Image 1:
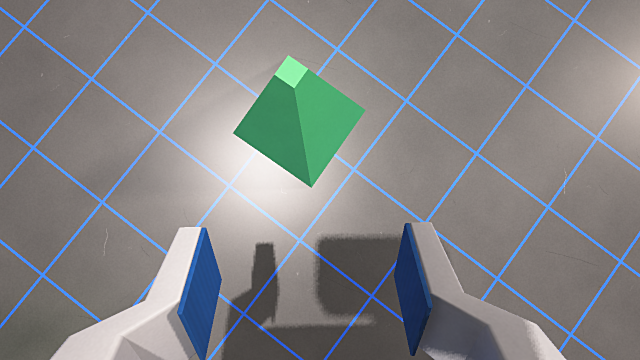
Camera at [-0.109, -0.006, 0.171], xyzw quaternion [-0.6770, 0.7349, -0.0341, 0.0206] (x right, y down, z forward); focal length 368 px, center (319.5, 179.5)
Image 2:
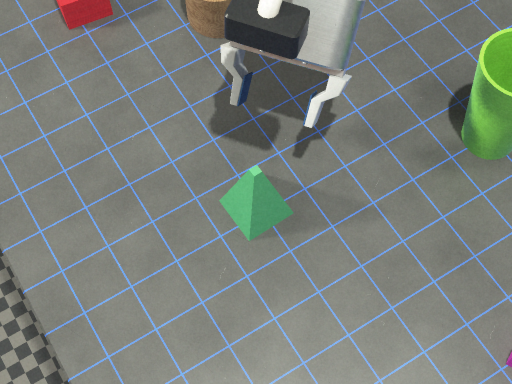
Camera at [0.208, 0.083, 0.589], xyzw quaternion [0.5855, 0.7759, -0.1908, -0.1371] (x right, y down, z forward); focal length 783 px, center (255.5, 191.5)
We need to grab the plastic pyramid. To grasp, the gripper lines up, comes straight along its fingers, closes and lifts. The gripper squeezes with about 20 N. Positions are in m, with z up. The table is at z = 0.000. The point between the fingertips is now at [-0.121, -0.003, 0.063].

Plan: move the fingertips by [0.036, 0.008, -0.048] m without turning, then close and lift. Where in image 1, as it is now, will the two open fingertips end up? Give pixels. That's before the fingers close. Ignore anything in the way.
[220, 156] and [345, 154]

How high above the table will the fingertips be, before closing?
0.015 m

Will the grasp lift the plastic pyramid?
No.

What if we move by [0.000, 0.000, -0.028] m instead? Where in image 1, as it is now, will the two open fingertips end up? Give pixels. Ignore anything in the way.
[235, 245] and [381, 242]
